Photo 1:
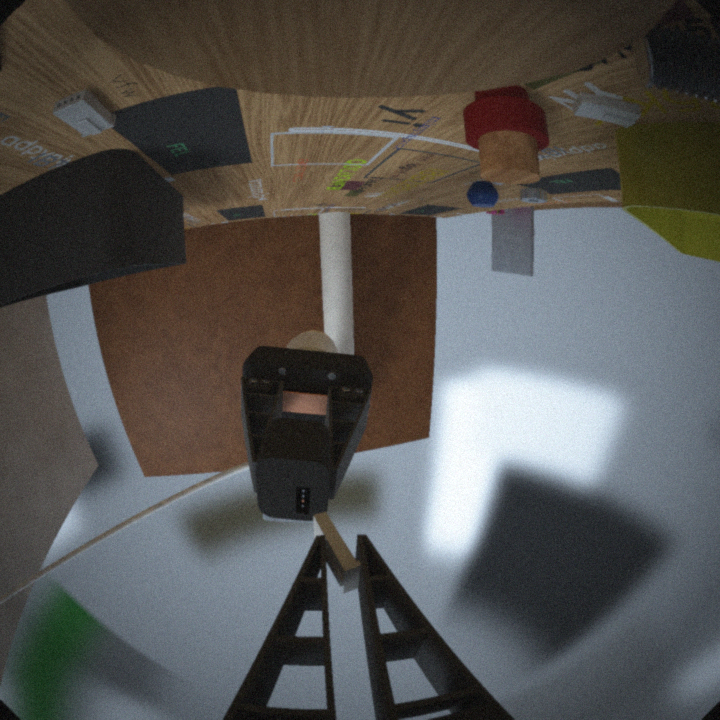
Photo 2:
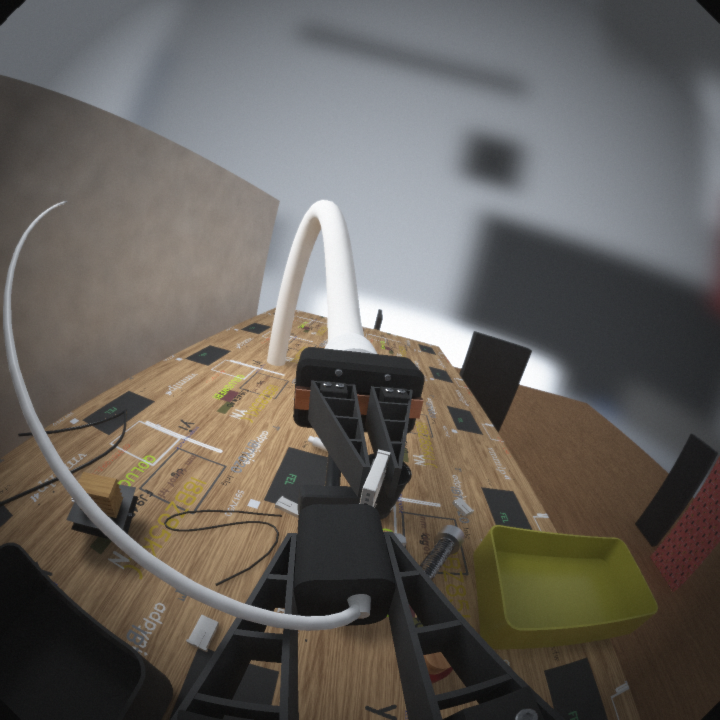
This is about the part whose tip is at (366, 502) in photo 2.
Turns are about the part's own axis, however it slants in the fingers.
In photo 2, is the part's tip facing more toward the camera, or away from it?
Toward
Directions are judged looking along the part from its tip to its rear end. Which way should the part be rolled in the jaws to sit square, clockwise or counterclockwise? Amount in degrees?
0°
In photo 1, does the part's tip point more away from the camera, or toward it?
Away
